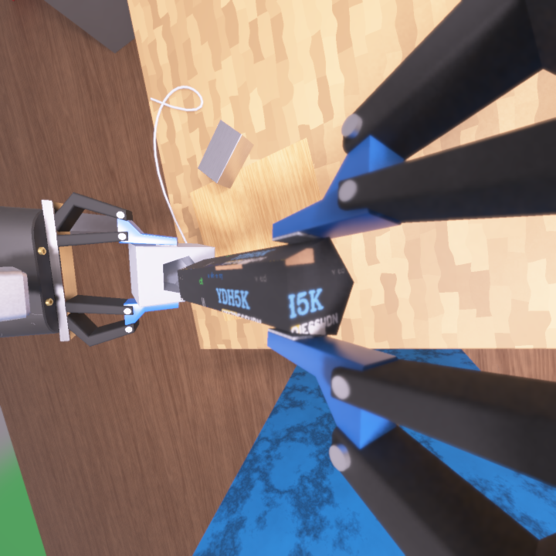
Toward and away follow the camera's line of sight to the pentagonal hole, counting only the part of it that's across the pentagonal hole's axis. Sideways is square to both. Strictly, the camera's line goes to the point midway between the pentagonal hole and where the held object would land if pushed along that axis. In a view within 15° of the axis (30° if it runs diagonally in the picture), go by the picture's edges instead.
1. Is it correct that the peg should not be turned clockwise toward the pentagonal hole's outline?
No

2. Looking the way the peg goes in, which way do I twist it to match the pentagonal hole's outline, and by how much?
Clockwise, 2°

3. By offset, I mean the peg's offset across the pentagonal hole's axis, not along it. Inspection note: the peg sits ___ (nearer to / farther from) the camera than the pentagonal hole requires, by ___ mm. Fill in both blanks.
Farther from, 3 mm

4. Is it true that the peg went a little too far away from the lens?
Yes

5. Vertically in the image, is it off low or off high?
High

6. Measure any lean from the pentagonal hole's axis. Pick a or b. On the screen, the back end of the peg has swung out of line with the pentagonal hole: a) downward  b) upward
b

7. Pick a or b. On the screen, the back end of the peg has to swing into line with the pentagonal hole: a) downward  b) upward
a

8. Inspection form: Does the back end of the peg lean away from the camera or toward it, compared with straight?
The back end leans 7° toward the camera.
